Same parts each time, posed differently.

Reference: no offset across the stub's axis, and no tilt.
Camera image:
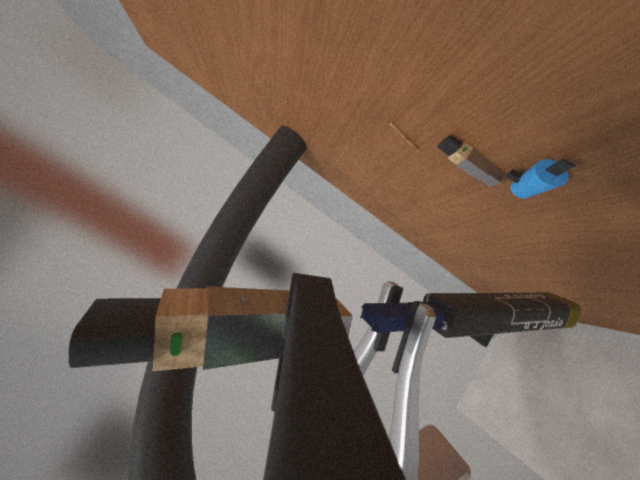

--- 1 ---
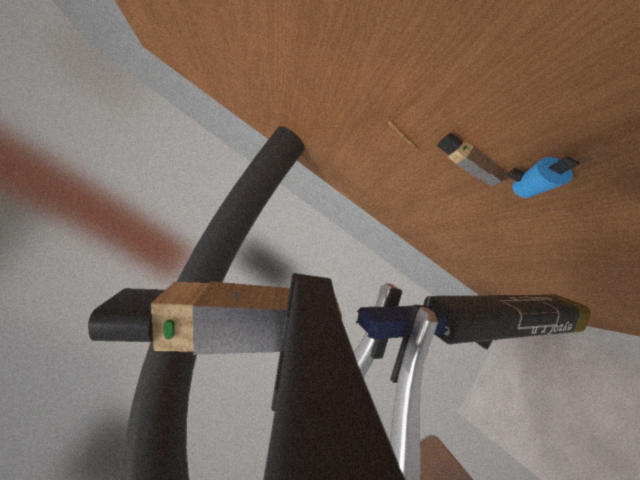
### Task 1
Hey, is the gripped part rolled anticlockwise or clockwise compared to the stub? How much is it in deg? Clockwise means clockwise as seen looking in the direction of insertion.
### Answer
1 deg clockwise

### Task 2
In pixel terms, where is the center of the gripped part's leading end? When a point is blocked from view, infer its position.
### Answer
(337, 319)

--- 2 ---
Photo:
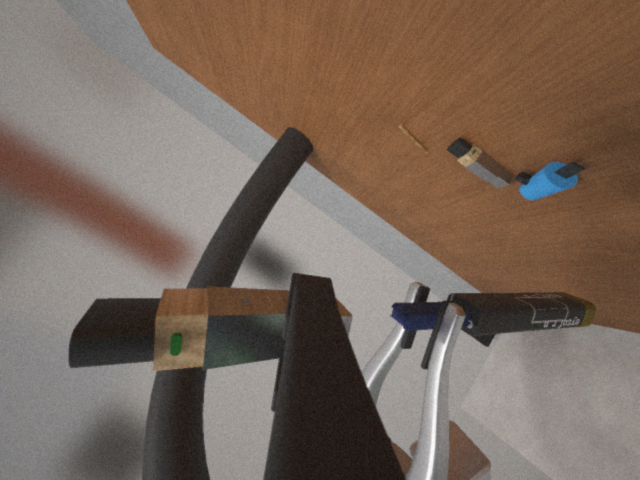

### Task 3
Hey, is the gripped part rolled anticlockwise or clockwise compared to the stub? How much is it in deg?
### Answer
0 deg

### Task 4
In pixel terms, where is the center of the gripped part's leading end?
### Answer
(339, 318)

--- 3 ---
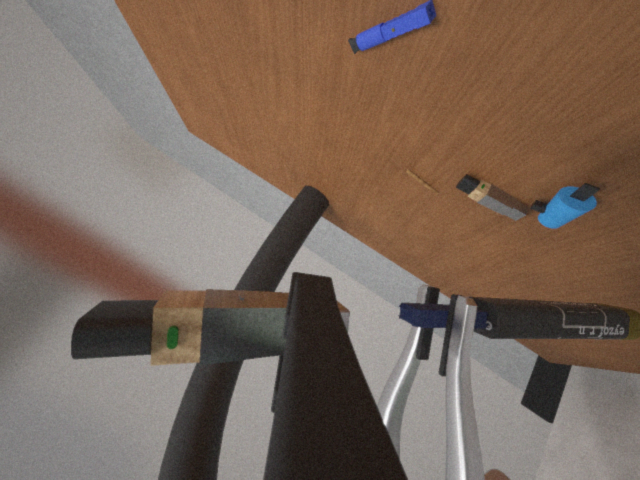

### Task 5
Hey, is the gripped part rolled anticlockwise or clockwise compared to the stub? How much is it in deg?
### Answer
4 deg clockwise

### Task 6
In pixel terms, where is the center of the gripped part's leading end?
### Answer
(339, 319)

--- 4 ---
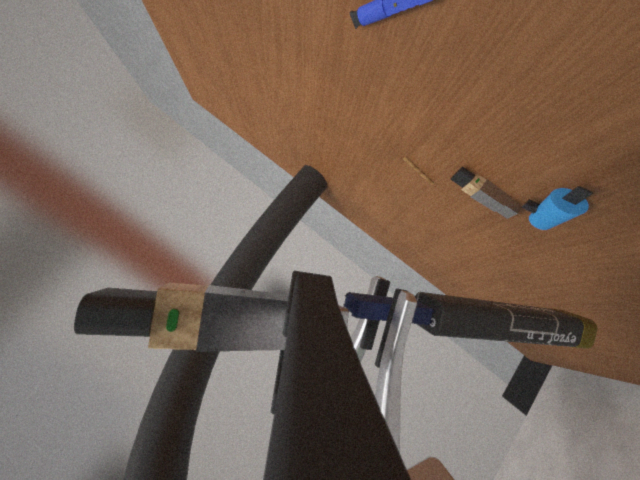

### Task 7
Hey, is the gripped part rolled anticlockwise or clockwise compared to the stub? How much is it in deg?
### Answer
10 deg anticlockwise

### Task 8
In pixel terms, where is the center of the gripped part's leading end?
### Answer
(338, 322)

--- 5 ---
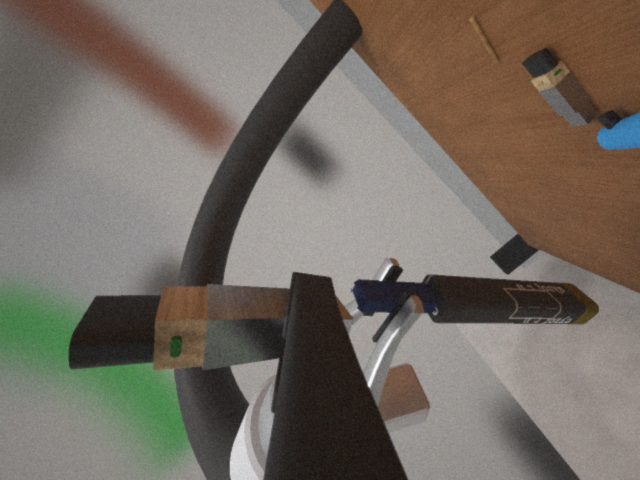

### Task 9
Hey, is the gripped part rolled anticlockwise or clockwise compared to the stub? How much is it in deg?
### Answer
17 deg anticlockwise

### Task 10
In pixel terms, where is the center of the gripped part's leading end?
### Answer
(339, 318)

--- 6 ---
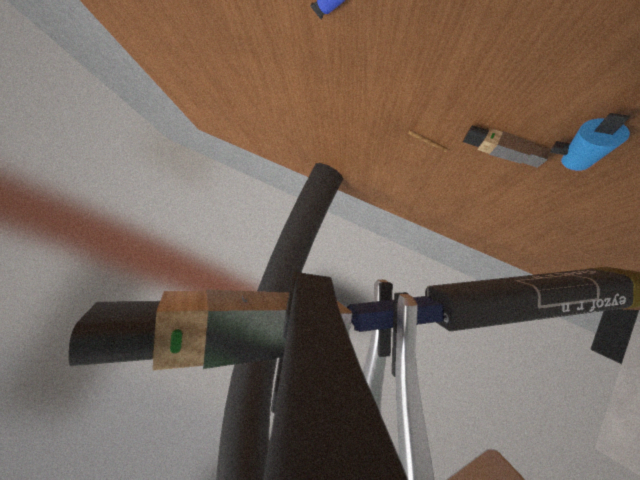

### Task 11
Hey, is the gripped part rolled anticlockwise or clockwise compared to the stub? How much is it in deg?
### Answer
3 deg clockwise

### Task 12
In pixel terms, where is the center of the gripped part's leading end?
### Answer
(339, 319)
